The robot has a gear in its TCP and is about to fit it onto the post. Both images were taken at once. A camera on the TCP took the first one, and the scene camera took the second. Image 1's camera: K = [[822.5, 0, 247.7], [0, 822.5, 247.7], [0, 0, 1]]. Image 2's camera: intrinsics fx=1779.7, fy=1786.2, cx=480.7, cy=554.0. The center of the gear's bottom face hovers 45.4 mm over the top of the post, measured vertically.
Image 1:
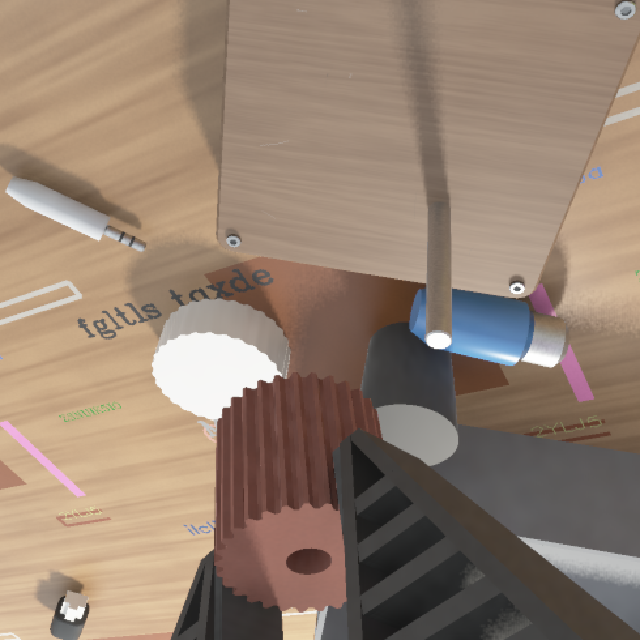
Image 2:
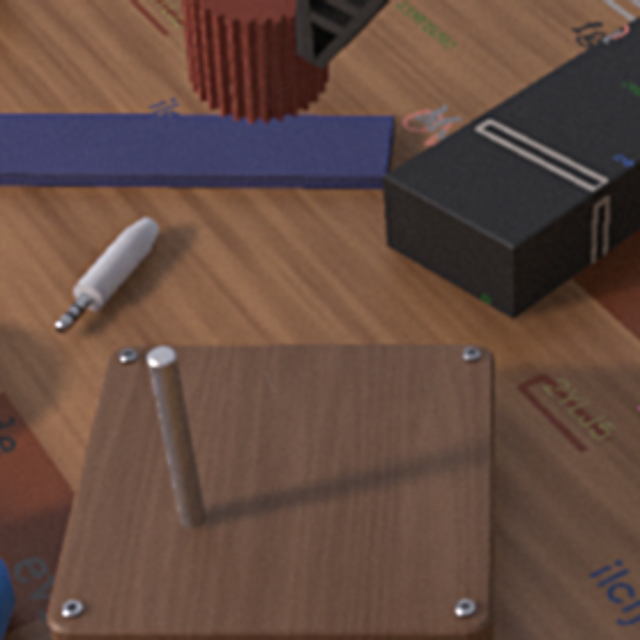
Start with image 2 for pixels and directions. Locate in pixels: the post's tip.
(161, 355)

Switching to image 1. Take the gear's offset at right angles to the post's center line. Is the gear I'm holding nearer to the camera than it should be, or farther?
It's nearer than it should be.

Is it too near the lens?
Yes

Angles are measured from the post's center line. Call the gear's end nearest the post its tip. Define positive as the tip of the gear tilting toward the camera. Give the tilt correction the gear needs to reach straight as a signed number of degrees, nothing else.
4

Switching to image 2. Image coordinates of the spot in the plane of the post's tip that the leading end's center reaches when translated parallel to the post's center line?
(282, 268)

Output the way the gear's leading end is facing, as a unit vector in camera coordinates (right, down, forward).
[-0.07, 0.53, 0.85]

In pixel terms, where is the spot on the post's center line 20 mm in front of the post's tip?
(146, 273)

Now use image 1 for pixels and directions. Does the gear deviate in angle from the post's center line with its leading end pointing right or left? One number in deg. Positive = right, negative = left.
-11

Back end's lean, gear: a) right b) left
a

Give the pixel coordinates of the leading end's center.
(297, 429)

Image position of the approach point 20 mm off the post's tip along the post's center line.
(438, 414)

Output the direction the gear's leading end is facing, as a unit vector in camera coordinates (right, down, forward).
[-0.02, -0.60, 0.80]

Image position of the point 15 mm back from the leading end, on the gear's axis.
(304, 509)

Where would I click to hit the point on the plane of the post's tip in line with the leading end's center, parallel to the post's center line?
(327, 246)

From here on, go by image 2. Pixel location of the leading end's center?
(259, 73)

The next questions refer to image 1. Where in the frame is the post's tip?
(438, 340)

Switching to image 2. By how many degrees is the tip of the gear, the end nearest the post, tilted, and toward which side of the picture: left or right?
3° to the left

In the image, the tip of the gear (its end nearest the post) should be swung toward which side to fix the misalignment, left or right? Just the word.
right
